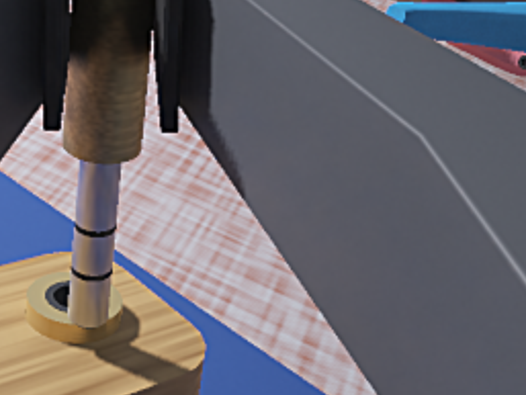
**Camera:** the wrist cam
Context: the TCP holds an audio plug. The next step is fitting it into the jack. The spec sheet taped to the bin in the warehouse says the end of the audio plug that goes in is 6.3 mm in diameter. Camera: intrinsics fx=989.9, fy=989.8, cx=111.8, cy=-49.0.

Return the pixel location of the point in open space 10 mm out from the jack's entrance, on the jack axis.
[80, 240]
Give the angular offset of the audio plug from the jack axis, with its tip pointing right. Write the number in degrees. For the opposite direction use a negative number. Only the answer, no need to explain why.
1
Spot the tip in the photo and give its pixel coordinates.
[87, 320]
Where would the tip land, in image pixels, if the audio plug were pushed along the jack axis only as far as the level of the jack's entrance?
[87, 321]
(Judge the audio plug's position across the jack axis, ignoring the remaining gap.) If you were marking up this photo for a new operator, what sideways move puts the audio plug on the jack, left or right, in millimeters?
Left, 2.4 mm
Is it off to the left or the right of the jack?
right
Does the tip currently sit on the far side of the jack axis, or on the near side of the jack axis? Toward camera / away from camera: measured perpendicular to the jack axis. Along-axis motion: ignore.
near side
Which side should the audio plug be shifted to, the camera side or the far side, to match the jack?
The far side, 6.7 mm.
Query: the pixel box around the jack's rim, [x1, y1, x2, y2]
[53, 285, 96, 309]
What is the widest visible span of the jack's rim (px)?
43
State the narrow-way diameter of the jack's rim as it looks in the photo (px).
23
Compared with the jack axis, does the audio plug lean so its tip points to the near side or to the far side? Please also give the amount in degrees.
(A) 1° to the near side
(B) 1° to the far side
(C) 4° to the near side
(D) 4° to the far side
D
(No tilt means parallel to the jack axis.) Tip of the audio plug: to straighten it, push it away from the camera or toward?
Toward
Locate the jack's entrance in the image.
[74, 297]
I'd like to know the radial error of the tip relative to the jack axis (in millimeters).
7.1
